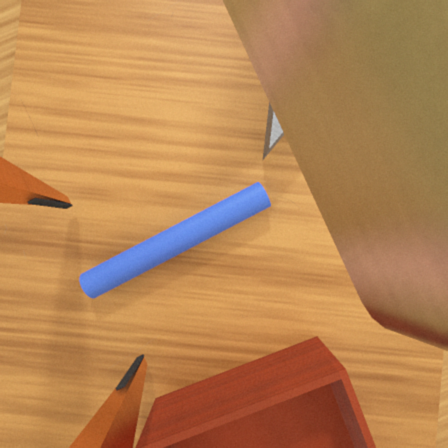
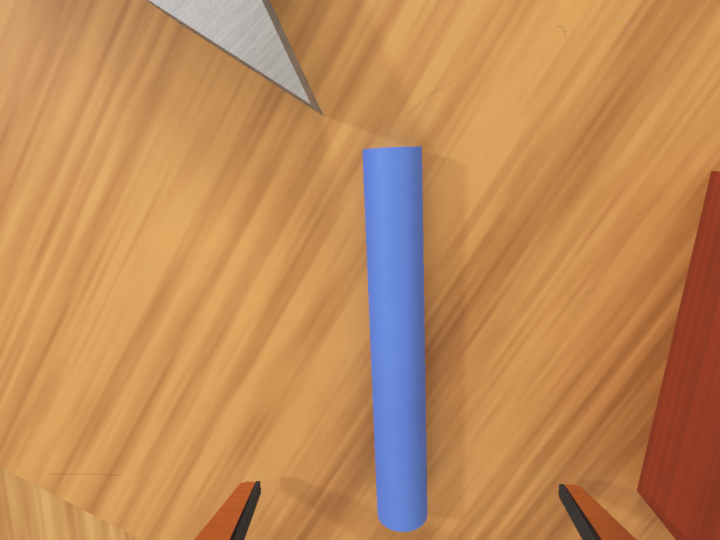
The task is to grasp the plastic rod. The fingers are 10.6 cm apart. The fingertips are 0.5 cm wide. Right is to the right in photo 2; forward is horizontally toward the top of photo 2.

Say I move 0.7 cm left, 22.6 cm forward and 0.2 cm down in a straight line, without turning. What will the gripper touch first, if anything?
The hammer
